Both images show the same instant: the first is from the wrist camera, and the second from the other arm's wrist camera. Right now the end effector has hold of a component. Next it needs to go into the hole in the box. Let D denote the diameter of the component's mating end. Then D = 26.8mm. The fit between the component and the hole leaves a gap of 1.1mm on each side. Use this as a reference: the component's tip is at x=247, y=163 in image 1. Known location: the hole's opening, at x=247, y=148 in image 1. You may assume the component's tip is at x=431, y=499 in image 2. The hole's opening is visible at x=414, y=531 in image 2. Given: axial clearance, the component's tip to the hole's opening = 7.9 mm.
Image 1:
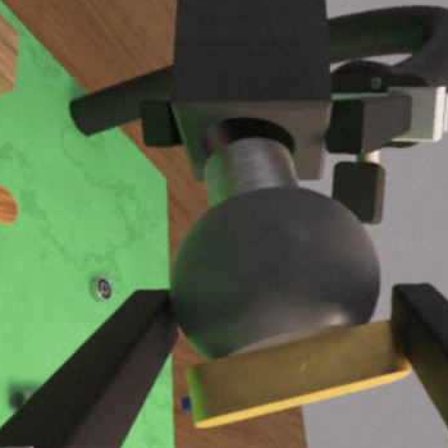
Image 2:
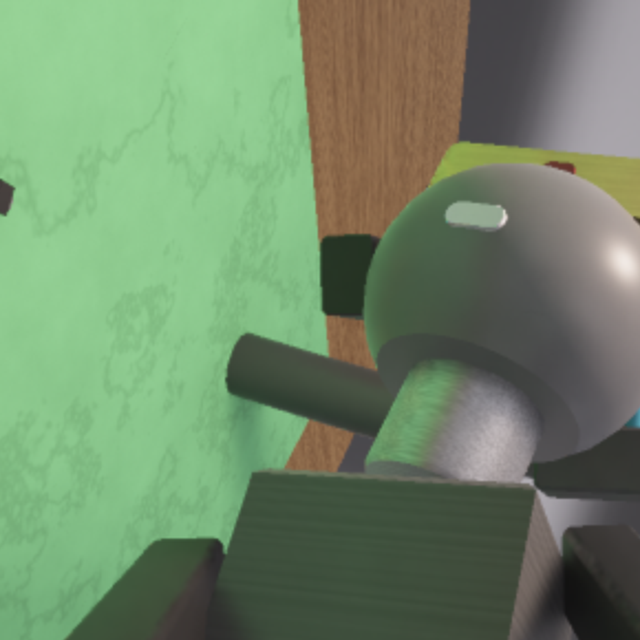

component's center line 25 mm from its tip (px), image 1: x=265, y=237

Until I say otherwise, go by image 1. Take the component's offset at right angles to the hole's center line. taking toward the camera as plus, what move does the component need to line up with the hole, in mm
-3.3 mm

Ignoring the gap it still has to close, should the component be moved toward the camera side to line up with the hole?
No

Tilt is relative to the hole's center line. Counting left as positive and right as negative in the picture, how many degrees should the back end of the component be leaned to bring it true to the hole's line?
12°

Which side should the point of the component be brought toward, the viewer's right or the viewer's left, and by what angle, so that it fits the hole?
The viewer's right, 12°
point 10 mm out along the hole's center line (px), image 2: x=427, y=479
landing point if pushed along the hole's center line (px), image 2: x=421, y=539
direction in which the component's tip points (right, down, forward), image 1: [-0.24, -0.92, 0.32]
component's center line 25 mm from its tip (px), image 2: x=485, y=383
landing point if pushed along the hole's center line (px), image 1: x=247, y=141
